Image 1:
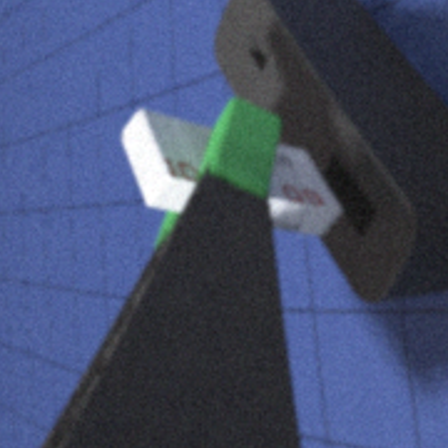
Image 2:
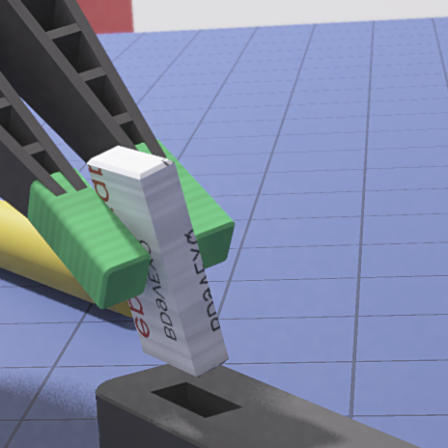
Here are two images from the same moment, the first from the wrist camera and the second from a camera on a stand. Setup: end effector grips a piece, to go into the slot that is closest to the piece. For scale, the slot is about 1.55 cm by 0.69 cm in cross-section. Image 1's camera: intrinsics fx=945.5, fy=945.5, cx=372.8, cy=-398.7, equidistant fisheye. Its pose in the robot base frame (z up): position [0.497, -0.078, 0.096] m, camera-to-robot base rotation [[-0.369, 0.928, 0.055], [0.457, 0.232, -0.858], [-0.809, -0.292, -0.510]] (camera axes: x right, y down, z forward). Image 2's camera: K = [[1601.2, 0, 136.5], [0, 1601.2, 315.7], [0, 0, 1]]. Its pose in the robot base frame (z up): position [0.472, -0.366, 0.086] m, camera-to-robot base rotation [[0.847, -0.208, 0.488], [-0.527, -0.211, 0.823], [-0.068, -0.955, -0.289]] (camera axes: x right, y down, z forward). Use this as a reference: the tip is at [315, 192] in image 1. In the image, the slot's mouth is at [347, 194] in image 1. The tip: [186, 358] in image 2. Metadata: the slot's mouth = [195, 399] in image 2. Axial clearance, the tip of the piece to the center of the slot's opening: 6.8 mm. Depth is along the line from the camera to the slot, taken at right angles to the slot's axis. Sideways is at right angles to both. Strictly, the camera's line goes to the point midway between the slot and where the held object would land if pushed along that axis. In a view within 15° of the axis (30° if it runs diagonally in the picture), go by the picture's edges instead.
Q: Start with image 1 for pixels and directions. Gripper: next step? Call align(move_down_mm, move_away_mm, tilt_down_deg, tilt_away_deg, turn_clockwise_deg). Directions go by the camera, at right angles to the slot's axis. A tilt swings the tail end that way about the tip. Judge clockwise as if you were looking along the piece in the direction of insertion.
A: align(0.6, 0.9, 10, 10, 0)
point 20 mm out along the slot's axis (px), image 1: [239, 199]
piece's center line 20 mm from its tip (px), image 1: [215, 172]
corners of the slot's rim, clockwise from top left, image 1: [334, 150], [377, 212], [361, 240], [320, 178]
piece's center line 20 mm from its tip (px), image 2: [152, 240]
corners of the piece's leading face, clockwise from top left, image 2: [149, 354], [174, 340], [224, 362], [198, 377]
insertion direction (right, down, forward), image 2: [0.07, 0.95, 0.29]
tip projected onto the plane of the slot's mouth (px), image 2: [188, 400]
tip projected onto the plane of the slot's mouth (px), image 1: [350, 191]
